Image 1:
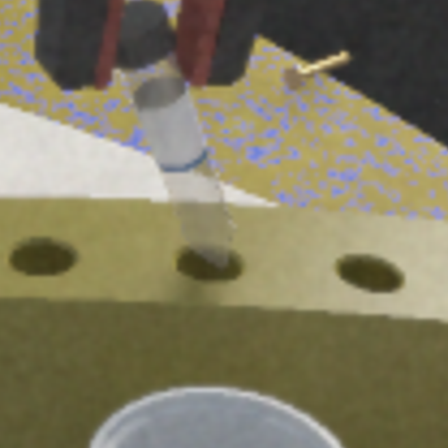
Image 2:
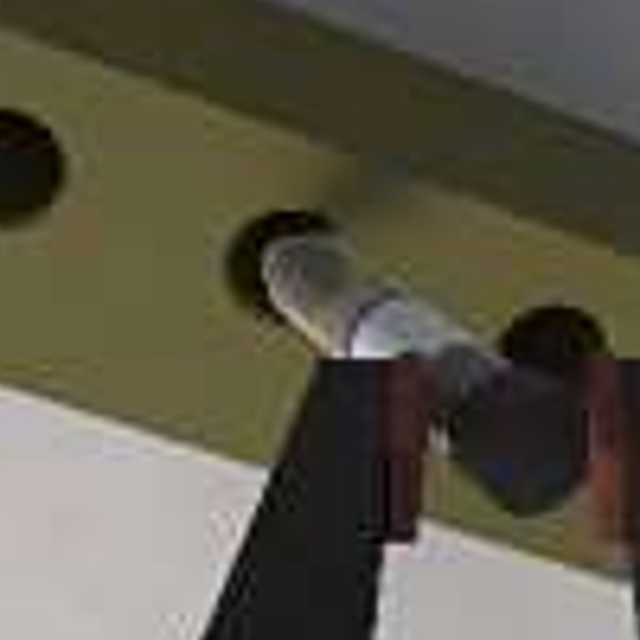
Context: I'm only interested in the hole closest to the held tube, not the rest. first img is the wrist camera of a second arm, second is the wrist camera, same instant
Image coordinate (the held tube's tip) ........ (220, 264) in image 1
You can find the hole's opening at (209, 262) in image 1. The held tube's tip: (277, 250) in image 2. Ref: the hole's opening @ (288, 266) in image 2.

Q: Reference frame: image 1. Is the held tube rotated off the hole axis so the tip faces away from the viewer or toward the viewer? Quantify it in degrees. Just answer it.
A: 16° away

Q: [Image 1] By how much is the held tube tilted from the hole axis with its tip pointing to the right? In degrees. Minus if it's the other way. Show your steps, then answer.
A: Tip at (220, 264)
30 mm back along its center line: (171, 125)
If it were straight, that would be at (238, 96)
The difference has a component of 63.8 px to the left
At about 6.82 px/mm, that's 63.8 / 6.82 = 9.4 mm
Its back end leans asin(9.4 / 30) = 18° that way, so its tip points to the right
=> 18

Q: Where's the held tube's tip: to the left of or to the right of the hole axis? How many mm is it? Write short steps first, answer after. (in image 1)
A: Tip at (220, 264), hole at (209, 262)
Gap along the axis ≈ 0.6 mm
Pushed straight in, it lands at (220, 267)
Its miss has a component of 11.5 px to the right
Scale that way ≈ 6.04 px/mm
Offset = 11.5 / 6.04 = 1.9 mm
=> 1.9 mm right
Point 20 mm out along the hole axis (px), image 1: (220, 154)
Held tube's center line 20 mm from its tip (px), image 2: (368, 321)
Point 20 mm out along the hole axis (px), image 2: (286, 364)
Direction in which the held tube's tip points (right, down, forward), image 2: [-0.49, -0.31, 0.82]
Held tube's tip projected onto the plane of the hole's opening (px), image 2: (277, 248)
